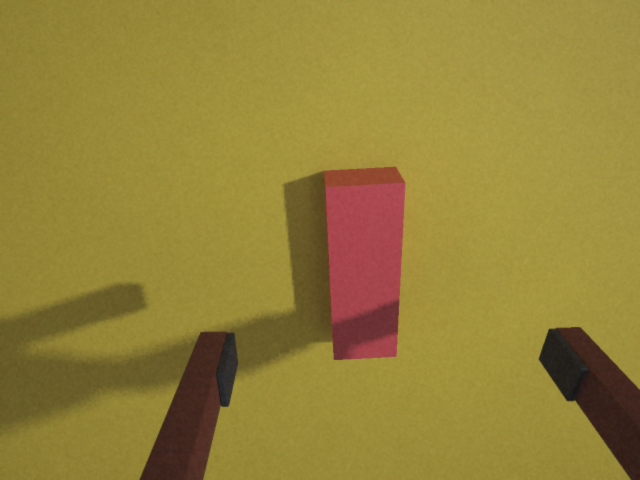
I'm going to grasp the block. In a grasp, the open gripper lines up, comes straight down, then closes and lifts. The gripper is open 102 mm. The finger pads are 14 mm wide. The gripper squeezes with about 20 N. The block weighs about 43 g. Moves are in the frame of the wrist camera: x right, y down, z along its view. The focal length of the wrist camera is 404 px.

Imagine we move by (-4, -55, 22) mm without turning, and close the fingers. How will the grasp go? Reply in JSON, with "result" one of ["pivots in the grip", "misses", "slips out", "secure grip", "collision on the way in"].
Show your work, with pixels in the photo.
Open fingertips: (238, 189) and (501, 188)
Their height above the table: 11 mm
Way in: clear.
The fingers overlap it by 8 mm from their tips.
Width at the pads: 28 mm
Once gripped, the pads press on it head-on.
Weight: about 43 g
Center of mass: (362, 269), 39 mm horizontally from the middle of where it's gripped
The pads can hold that.
Answer: {"result": "secure grip"}
